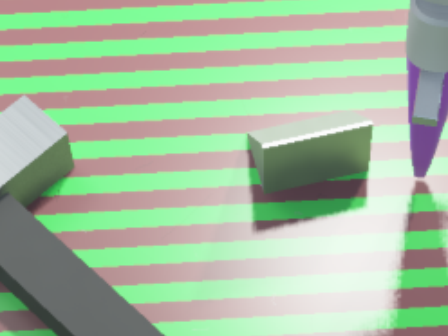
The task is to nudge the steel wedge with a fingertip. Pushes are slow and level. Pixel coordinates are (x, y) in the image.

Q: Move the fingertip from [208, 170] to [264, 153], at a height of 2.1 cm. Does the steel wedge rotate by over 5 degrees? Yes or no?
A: No
